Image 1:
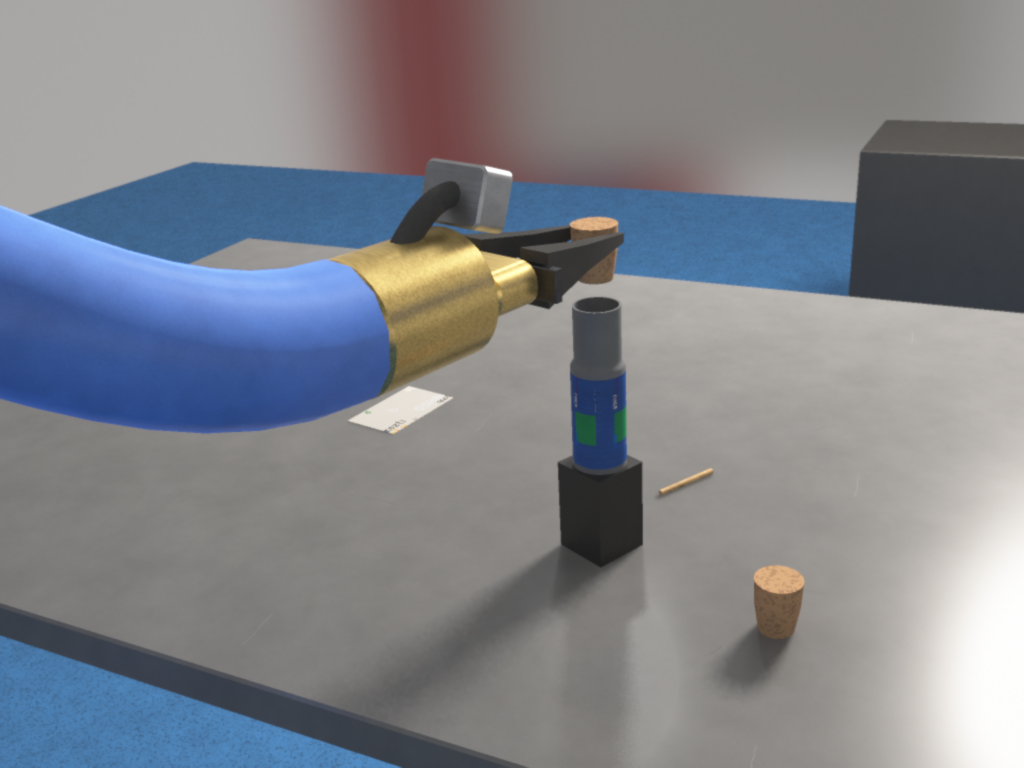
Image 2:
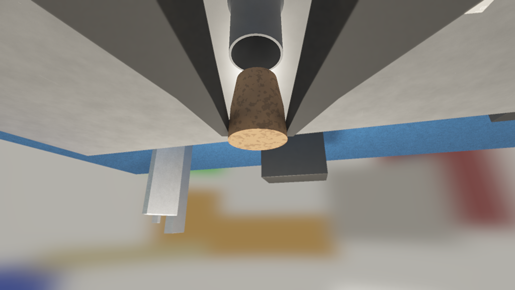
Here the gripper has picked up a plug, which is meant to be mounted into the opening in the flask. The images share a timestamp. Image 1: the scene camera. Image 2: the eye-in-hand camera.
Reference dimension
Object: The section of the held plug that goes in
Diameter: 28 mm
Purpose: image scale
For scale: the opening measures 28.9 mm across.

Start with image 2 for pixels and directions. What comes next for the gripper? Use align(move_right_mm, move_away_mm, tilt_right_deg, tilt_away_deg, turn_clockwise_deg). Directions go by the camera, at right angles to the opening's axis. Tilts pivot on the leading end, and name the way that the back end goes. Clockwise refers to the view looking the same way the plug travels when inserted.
align(-0.4, 0.0, 0, 0, 0)
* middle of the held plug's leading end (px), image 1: (595, 278)
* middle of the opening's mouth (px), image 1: (596, 304)
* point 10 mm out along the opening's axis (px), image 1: (596, 289)
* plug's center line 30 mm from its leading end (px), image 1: (594, 232)
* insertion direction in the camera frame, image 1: [0.05, 0.91, 0.41]
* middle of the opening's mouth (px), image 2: (255, 55)
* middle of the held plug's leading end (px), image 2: (256, 80)
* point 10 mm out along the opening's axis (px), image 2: (256, 70)
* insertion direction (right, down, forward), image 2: [-0.01, -0.94, 0.34]
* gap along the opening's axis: 17 mm
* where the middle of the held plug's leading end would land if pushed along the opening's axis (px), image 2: (256, 55)
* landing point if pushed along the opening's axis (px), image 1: (596, 304)
